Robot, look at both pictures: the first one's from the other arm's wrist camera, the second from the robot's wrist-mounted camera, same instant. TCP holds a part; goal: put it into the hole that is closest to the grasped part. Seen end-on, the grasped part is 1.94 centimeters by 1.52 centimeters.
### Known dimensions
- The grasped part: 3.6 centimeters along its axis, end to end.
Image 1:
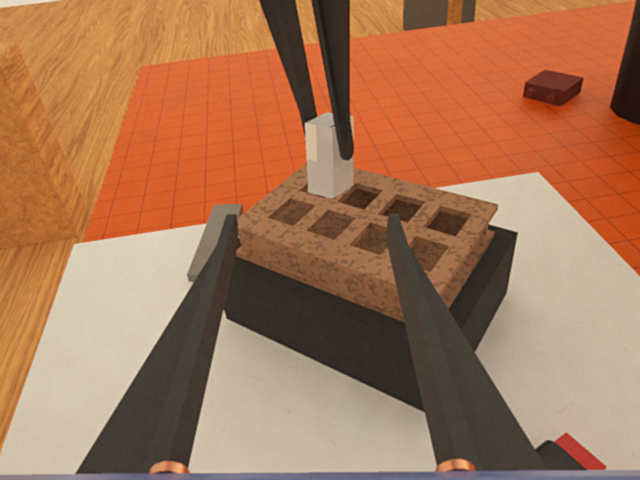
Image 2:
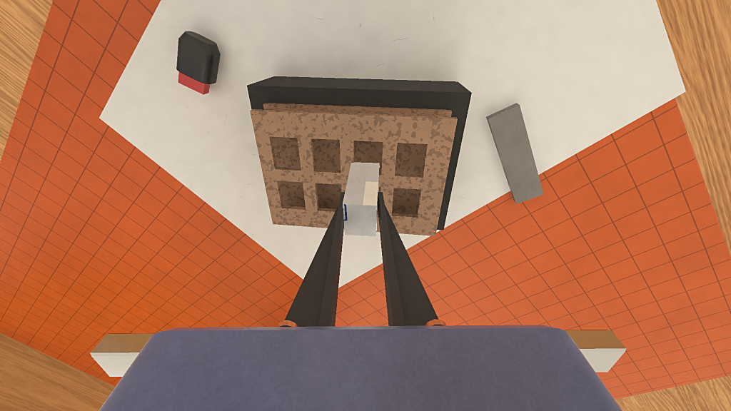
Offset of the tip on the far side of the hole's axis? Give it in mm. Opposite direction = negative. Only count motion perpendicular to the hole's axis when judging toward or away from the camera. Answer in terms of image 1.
3.0
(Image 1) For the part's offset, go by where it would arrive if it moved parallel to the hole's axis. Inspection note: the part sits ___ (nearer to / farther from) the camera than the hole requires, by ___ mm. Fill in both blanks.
Farther from, 3.0 mm
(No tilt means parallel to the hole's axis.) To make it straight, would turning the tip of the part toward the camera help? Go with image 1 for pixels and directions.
No
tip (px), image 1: (331, 188)
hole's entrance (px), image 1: (331, 224)
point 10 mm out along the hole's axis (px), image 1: (330, 208)
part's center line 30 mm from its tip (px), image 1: (329, 132)
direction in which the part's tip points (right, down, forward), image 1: [0.03, 0.86, 0.50]
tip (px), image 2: (365, 177)
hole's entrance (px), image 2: (367, 158)
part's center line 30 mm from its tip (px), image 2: (361, 212)
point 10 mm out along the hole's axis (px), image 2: (366, 164)
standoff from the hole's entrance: 20.3 mm
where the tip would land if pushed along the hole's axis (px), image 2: (368, 163)
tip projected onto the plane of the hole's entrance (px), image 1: (333, 220)
